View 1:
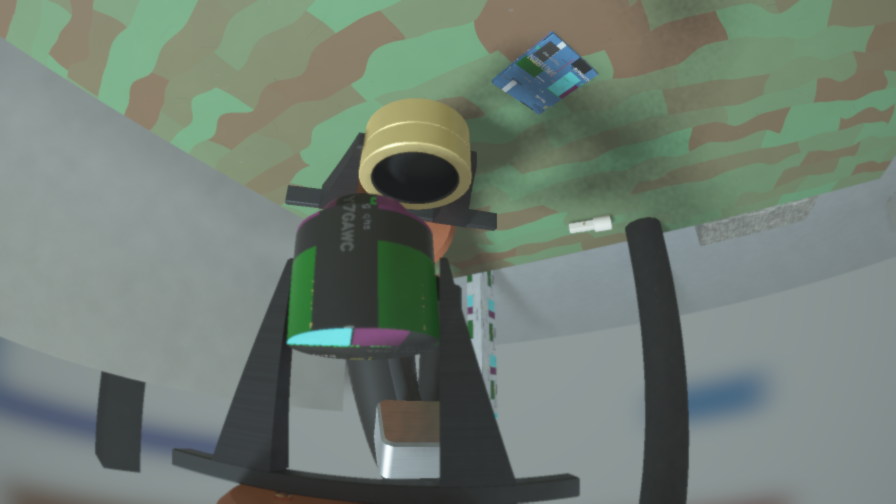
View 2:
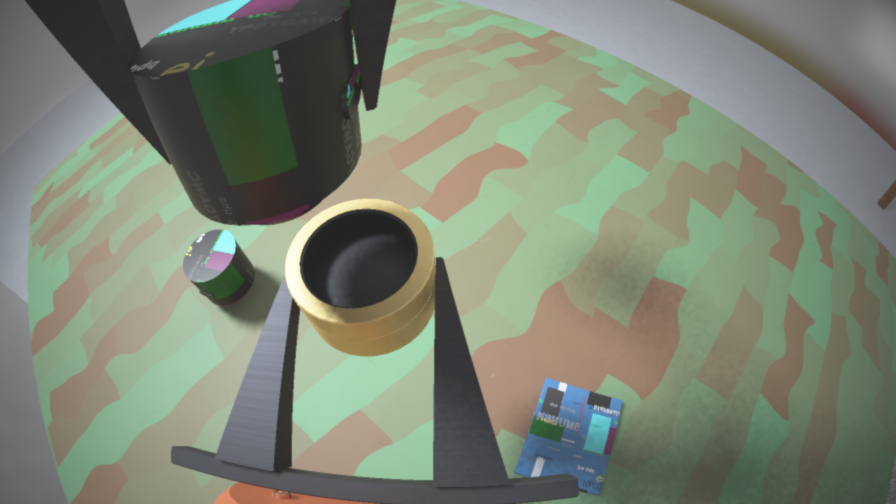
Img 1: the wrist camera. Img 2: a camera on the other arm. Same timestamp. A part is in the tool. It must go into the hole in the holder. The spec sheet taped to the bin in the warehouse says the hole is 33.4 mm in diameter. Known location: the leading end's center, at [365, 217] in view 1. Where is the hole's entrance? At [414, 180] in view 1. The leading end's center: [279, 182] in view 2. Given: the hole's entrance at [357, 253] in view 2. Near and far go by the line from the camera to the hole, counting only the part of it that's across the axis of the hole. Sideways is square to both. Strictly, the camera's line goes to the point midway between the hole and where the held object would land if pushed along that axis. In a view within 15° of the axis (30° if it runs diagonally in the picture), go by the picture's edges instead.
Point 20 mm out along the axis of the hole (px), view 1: [412, 224]
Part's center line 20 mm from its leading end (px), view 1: [363, 271]
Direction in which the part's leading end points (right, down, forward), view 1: [-0.08, -0.90, 0.43]
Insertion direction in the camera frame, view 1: [-0.01, -0.90, 0.43]
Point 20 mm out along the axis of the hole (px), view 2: [342, 206]
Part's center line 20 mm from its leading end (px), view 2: [260, 118]
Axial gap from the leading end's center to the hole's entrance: 0.0231 m
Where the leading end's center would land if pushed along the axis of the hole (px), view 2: [304, 237]
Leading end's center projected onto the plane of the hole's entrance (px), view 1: [371, 164]
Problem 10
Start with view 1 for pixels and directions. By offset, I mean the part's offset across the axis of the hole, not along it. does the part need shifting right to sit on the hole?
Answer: yes
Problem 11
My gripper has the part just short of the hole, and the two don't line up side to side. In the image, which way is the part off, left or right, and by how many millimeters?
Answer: Left, 17.1 mm
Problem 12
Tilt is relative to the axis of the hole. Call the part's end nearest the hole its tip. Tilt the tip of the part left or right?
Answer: Right
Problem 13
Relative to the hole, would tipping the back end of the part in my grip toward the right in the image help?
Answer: No
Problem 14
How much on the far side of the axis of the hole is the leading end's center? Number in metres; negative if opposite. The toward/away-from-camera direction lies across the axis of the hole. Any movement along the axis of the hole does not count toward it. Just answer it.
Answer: -0.0080
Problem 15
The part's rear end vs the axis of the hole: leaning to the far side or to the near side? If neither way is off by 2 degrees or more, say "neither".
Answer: neither
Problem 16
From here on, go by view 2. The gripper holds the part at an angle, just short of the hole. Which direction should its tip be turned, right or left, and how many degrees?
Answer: Right, 4 degrees
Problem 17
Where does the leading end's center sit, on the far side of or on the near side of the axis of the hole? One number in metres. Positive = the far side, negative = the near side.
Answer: 0.0138
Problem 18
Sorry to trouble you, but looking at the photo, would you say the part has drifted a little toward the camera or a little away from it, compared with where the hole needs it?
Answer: away
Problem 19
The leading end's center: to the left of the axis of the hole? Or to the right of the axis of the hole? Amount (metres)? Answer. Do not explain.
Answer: 0.0128 m left
